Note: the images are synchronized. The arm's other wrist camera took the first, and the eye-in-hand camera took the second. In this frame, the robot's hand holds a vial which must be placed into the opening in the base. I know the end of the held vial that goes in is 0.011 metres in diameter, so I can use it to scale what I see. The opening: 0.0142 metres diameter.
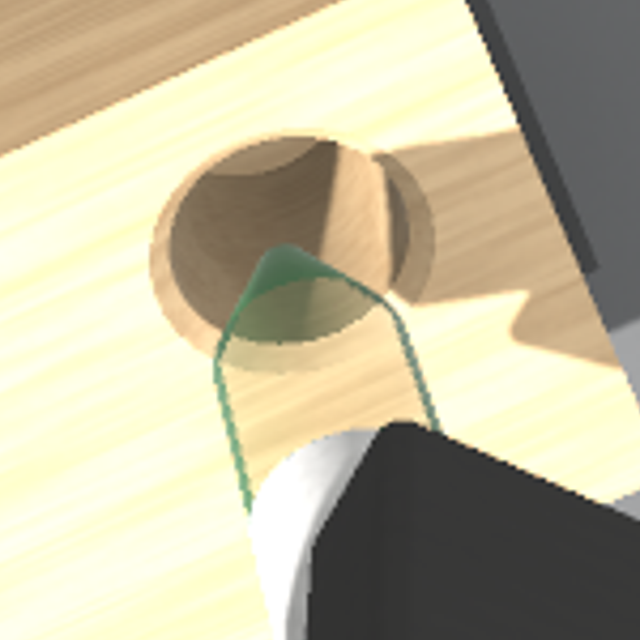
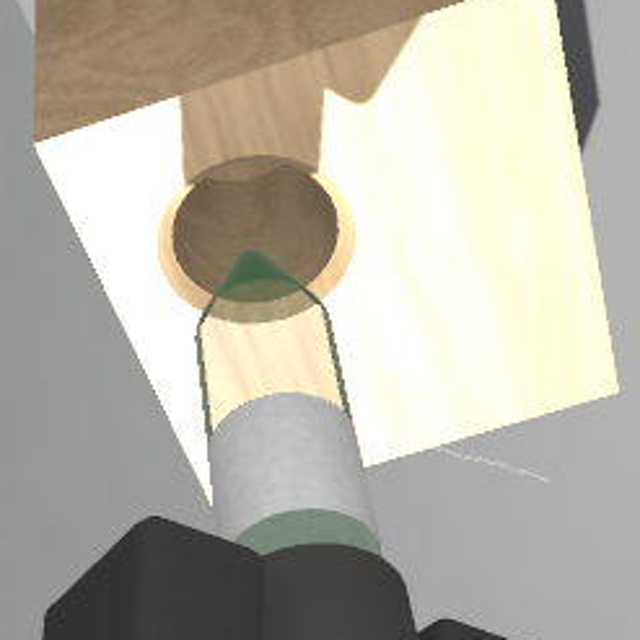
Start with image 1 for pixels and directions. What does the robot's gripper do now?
It's lined up and straight, so push it straight in.
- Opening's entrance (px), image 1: (294,255)
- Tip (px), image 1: (283,264)
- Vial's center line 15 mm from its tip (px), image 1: (329,419)
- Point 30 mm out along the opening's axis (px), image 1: (394,586)
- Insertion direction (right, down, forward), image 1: [-0.24, -0.66, 0.71]
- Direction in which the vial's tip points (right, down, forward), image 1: [-0.24, -0.66, 0.71]
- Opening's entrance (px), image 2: (257,243)
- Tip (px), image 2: (251,263)
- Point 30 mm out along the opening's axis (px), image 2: (300,489)
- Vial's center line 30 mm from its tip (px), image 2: (293,515)
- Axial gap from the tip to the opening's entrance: 1.7 mm
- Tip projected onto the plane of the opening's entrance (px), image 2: (249,252)
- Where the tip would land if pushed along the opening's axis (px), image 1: (279,248)
